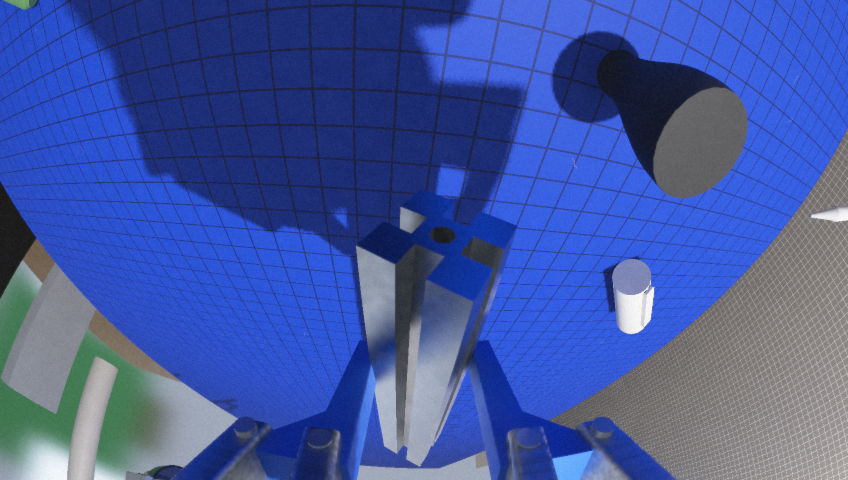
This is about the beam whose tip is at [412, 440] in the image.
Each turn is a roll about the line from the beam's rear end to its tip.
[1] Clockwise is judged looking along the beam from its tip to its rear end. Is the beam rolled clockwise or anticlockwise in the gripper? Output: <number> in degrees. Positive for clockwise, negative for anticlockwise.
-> -30
